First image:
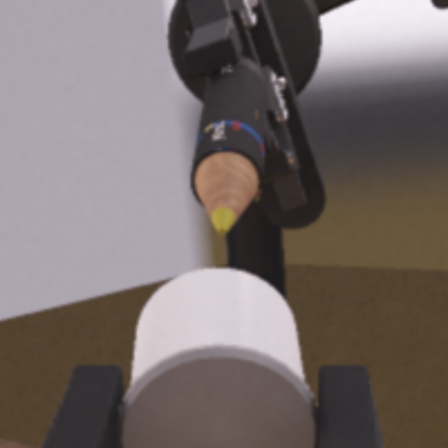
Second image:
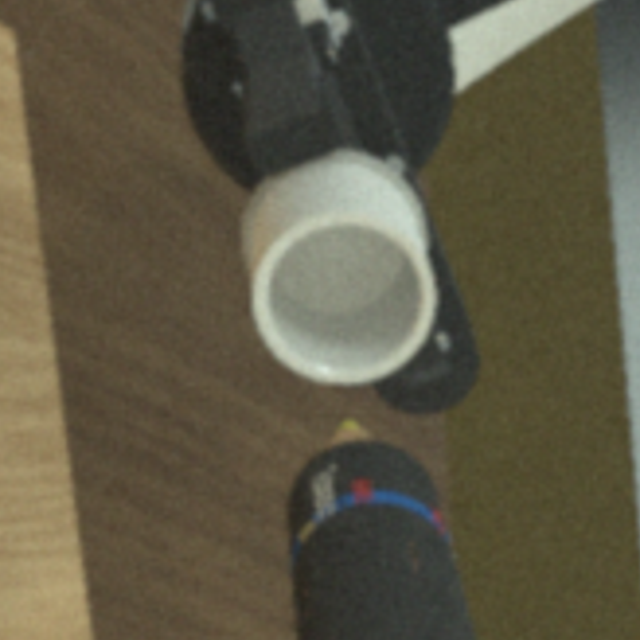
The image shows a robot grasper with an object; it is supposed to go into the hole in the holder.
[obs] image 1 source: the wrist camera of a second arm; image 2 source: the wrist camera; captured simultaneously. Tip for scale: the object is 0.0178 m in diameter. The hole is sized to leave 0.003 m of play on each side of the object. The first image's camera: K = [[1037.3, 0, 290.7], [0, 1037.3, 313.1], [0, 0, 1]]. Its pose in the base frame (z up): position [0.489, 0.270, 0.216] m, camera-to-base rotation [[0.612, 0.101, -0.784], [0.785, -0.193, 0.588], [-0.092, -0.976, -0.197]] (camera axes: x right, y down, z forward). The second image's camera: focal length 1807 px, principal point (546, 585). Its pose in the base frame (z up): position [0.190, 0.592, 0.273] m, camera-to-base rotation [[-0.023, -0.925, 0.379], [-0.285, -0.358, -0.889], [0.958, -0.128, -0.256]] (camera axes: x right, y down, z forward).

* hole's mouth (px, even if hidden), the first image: (216, 339)
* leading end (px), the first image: (222, 231)
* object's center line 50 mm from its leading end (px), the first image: (229, 148)
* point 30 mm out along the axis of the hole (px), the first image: (215, 264)
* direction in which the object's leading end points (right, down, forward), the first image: [0.02, 0.50, -0.86]
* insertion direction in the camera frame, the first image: [0.07, 0.48, -0.87]
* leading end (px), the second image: (348, 427)
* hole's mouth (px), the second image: (344, 299)
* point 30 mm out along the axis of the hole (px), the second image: (357, 373)
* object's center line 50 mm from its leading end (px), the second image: (377, 592)
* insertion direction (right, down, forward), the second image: [-0.15, -0.49, 0.86]
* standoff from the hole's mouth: 50.2 mm
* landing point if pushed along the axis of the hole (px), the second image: (329, 294)
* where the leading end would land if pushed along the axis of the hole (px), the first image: (226, 348)
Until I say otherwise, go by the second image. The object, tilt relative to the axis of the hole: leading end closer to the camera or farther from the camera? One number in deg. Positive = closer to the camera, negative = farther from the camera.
-4
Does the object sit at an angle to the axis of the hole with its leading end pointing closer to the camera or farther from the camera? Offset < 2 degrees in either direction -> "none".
farther
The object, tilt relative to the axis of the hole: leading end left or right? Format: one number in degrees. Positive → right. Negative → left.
-1
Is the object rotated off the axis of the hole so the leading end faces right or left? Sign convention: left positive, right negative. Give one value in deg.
+1
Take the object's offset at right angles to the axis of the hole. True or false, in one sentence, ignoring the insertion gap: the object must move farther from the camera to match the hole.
True, it must move farther from the camera.
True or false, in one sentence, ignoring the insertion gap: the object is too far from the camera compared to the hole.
False, it is not too far from the camera.
